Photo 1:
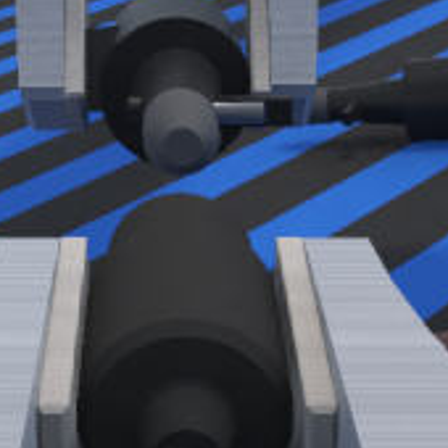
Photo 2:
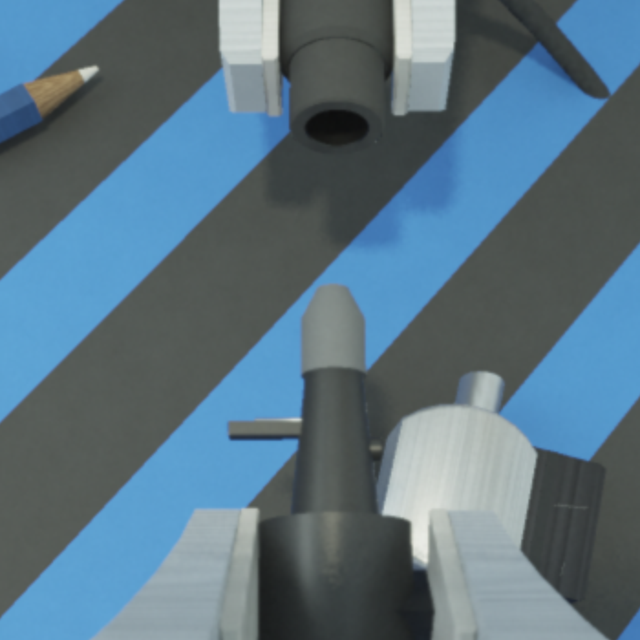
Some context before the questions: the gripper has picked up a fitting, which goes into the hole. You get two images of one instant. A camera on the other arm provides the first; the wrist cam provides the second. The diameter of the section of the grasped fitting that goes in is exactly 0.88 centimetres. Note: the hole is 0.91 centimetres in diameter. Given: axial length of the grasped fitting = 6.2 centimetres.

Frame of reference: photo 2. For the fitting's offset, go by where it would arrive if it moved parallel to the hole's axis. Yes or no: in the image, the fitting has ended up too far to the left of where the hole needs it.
Yes
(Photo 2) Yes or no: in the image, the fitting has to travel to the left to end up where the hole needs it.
No
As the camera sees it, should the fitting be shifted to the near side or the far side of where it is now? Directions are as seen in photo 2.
the far side
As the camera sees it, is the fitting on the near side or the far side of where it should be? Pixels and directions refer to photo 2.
the near side
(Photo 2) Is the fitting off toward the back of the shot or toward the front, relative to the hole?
Toward the front
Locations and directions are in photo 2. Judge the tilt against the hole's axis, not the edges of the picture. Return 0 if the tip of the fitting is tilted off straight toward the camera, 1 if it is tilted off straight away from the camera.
0
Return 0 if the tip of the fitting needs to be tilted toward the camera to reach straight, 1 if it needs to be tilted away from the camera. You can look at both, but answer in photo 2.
1
